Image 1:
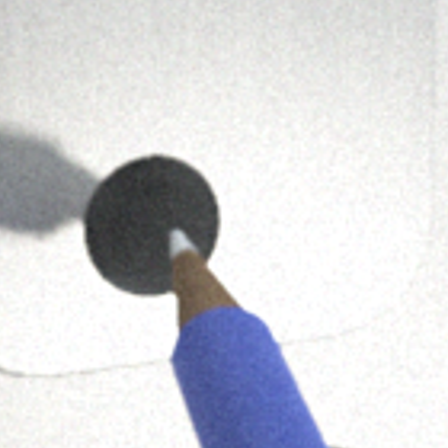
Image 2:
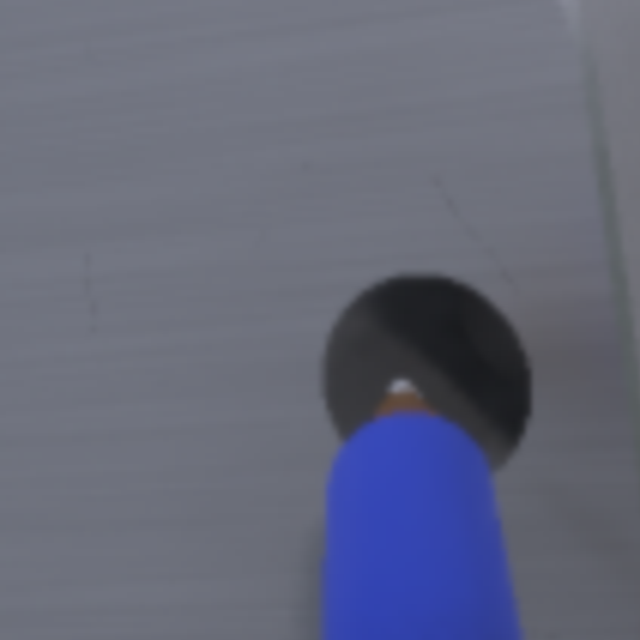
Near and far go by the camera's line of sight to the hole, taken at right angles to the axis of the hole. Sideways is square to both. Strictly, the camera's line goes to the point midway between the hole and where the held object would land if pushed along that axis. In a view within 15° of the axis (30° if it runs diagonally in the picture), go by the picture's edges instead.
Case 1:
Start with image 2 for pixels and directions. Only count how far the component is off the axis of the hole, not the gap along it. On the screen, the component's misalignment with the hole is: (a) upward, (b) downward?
(a) upward
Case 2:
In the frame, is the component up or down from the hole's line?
It's up from the line in the frame.
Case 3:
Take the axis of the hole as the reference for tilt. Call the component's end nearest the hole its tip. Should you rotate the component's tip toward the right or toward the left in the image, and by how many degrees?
Toward the right, 20°
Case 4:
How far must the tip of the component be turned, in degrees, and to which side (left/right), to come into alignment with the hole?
20 degrees, right
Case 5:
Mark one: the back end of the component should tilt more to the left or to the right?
left
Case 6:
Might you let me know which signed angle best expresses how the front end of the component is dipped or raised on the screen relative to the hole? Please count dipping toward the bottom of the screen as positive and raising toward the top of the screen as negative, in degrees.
-4°
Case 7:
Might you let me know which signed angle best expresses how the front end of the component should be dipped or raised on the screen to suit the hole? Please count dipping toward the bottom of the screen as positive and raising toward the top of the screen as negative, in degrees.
+4°
